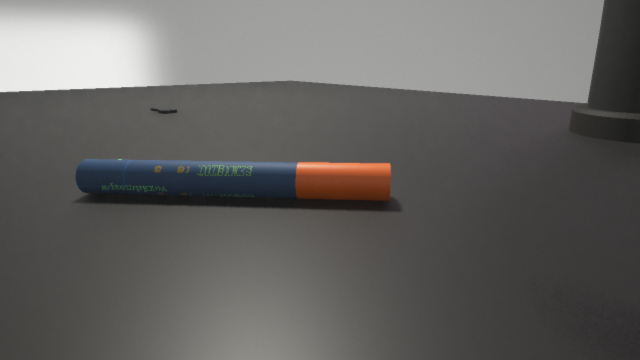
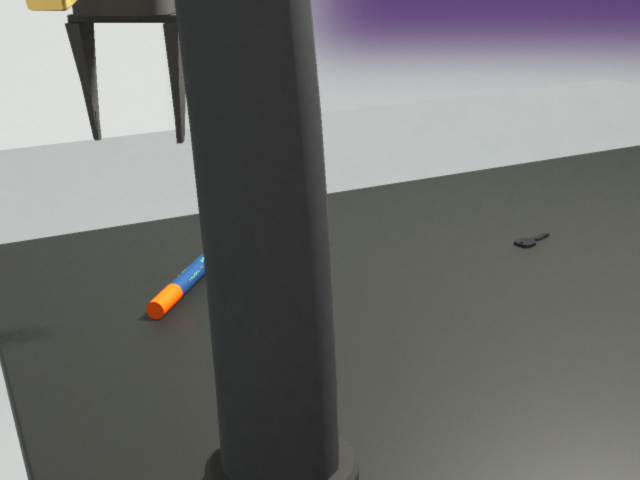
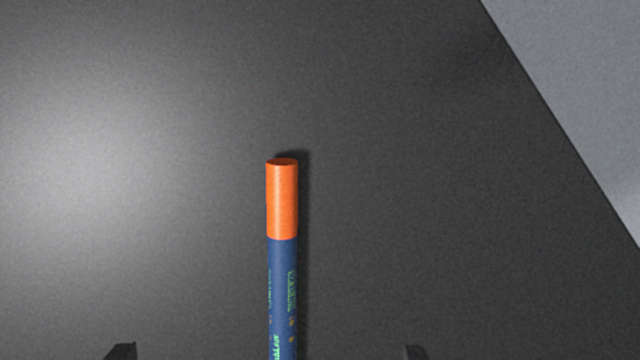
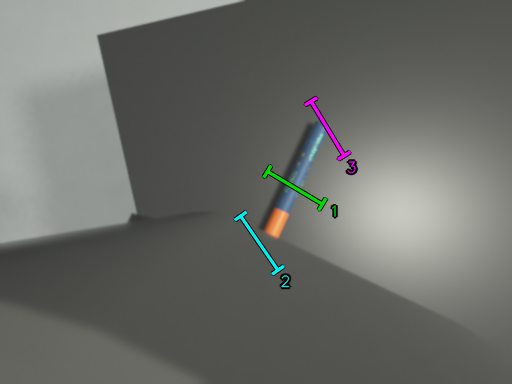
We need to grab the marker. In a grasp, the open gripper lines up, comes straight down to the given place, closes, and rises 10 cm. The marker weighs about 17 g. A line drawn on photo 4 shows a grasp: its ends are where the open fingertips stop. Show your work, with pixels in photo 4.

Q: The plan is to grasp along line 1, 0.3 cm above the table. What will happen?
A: Open fingertips: (267, 171) and (322, 204)
Way in: clear.
The fingers overlap it by 1.4 cm from their tips.
Width at the pads: 1.6 cm
Once gripped, the pads press on it about 5° from head-on.
Weight: about 17 g
Center of mass: (293, 185), 0.1 cm horizontally from the middle of where it's gripped
The pads can hold that.
Answer: It's held firmly, and lifts cleanly.
